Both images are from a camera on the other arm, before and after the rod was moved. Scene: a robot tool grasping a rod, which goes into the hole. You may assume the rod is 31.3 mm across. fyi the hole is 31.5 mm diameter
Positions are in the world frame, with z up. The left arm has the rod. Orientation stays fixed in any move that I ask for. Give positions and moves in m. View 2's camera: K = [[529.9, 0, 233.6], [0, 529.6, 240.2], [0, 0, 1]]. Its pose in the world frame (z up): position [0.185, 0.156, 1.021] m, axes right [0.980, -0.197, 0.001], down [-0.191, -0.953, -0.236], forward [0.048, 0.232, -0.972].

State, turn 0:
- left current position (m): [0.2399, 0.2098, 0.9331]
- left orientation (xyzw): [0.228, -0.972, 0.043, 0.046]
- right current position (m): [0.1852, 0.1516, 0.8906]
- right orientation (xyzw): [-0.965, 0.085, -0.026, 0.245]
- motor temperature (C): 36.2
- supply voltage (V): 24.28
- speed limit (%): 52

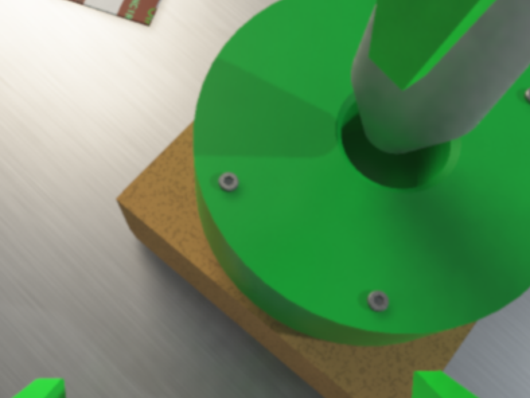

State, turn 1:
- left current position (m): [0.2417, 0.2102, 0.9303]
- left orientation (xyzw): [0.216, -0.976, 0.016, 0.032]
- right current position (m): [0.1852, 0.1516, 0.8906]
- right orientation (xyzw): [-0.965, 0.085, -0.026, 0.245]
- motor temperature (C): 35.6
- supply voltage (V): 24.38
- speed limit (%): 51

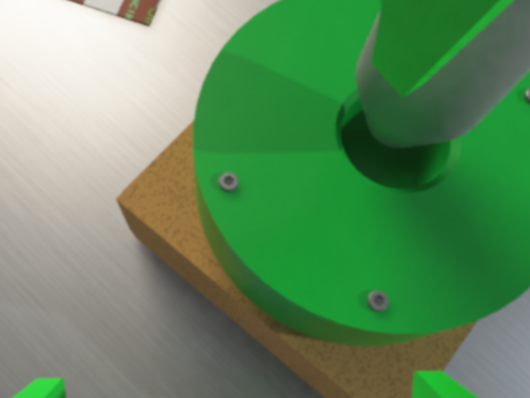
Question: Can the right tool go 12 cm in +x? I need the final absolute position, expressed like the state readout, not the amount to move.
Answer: [0.3052, 0.1516, 0.8906]
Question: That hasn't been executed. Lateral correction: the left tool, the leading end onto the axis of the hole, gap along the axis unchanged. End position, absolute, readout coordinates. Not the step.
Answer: [0.2455, 0.2105, 0.9301]
